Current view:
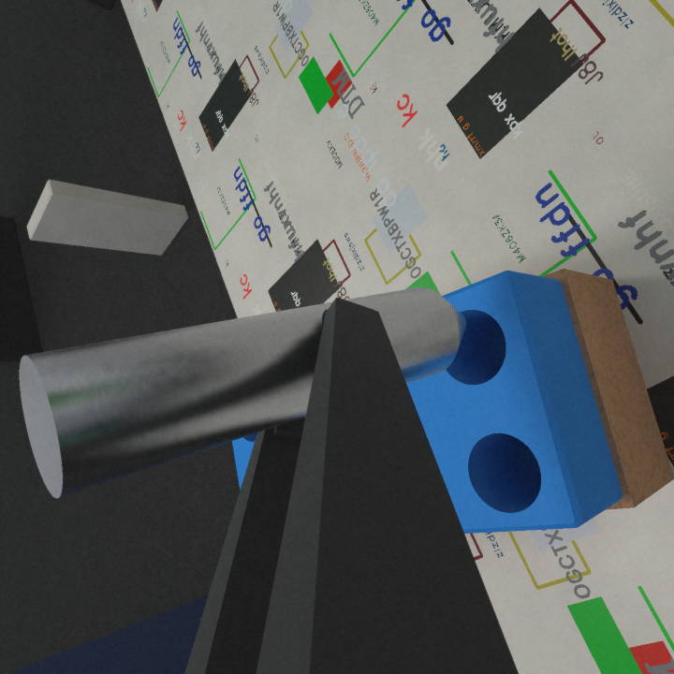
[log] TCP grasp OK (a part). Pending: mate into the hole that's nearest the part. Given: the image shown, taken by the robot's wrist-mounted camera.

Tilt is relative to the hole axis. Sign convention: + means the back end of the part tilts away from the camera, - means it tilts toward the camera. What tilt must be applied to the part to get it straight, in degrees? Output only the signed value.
-7

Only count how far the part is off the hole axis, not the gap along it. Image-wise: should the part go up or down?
Down

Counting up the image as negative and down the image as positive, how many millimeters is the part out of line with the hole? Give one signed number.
-8.8 mm

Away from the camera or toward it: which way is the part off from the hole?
toward

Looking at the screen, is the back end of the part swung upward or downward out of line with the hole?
downward
